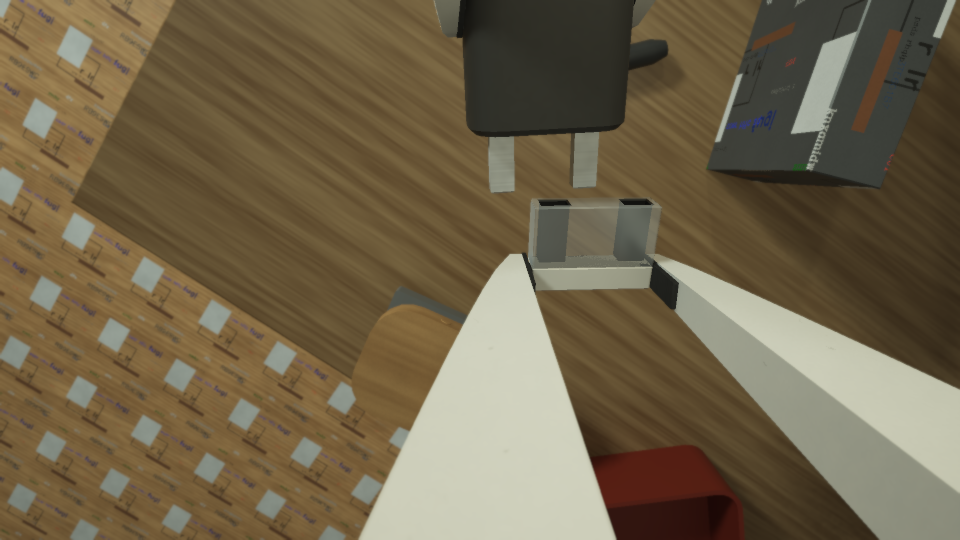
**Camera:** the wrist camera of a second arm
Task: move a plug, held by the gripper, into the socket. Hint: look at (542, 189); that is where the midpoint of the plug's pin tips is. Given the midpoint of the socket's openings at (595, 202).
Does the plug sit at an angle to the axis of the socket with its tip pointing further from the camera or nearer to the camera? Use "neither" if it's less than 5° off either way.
neither
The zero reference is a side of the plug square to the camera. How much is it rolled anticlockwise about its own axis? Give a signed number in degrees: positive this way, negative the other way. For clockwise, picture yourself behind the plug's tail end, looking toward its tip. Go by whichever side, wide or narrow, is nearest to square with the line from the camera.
11
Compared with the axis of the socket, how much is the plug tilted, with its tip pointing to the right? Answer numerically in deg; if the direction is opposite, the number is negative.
2
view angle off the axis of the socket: 74°
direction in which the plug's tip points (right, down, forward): [0.04, 0.91, 0.42]
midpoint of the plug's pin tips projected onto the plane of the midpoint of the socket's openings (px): (541, 198)
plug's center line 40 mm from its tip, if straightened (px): (551, 24)
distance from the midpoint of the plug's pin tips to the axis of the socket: 14.3 mm
